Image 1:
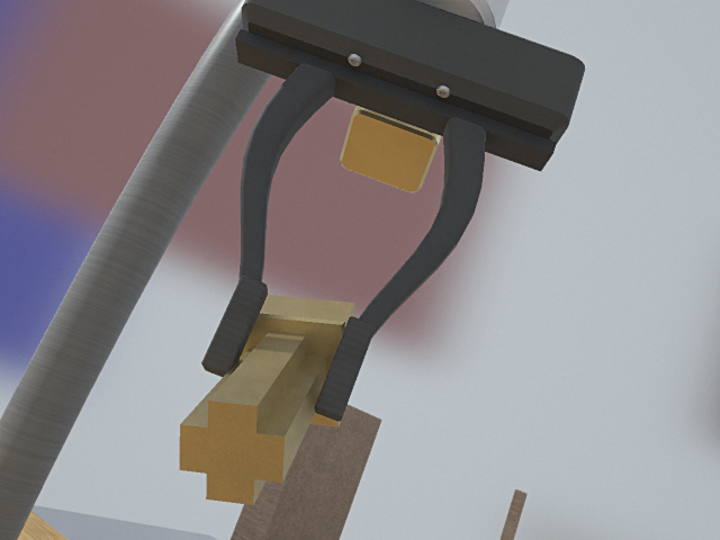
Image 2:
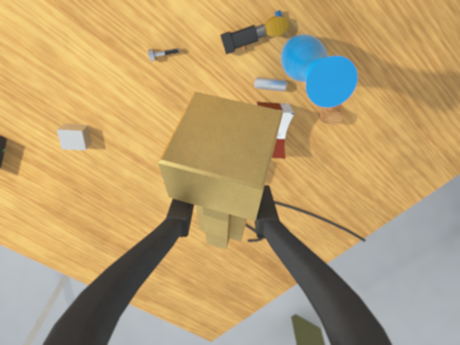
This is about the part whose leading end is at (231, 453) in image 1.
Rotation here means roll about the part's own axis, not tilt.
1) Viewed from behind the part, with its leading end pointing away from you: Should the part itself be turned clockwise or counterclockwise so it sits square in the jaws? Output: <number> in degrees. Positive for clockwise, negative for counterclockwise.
-16
